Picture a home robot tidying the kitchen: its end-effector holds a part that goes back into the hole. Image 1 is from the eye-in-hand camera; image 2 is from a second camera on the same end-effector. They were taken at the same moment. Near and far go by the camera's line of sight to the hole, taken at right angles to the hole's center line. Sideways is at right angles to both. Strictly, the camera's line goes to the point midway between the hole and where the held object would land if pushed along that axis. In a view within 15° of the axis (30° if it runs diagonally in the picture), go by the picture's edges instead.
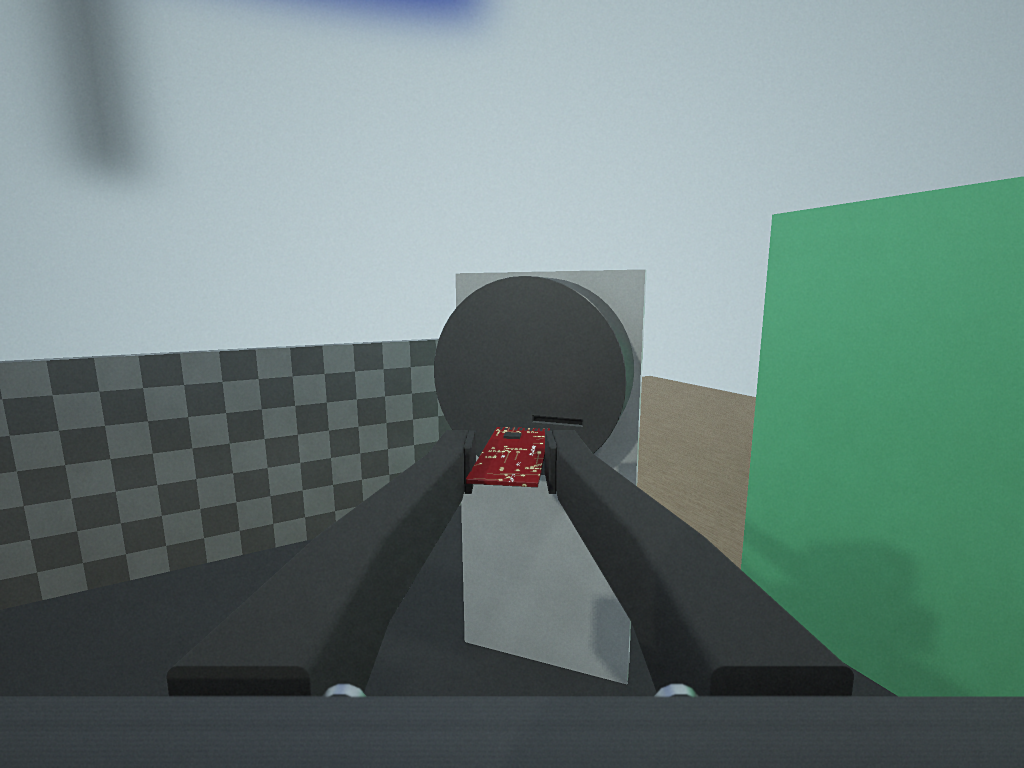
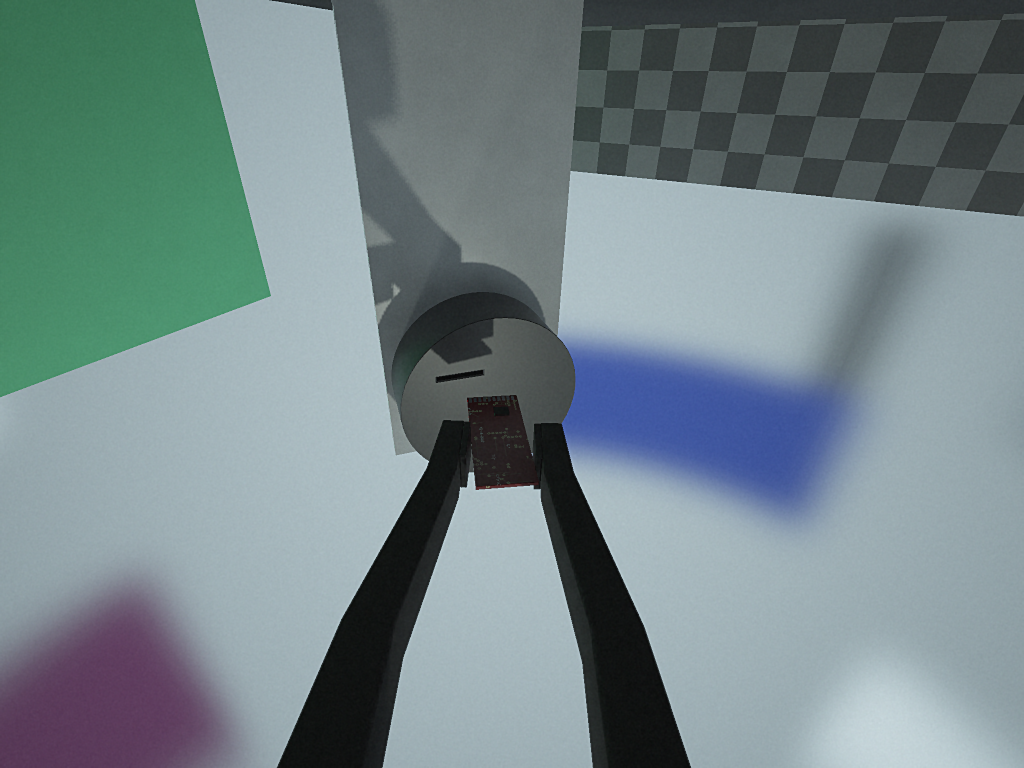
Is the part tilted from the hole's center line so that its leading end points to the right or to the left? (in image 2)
right
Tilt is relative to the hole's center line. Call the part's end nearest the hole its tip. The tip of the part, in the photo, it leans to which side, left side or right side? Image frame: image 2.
right
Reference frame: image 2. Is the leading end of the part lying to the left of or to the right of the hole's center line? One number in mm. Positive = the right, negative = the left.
8
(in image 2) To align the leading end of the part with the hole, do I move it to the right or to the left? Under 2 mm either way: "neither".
left
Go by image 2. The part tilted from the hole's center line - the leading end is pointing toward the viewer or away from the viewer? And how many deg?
away, 5°
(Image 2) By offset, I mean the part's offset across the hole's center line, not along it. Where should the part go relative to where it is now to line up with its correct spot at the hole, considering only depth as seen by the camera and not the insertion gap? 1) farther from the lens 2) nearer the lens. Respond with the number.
2
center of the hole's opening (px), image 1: [557, 420]
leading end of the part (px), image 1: [523, 429]
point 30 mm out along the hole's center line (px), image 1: [537, 440]
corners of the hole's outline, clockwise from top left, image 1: [533, 416], [581, 420], [581, 425], [533, 421]
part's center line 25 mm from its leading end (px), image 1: [515, 450]
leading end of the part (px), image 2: [491, 397]
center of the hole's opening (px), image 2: [460, 376]
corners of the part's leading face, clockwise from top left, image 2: [466, 397], [516, 394], [516, 397], [467, 400]
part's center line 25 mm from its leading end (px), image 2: [498, 432]
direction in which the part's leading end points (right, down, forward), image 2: [-0.13, -0.51, 0.85]
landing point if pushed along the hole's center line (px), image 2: [479, 374]
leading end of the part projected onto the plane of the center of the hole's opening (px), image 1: [537, 417]
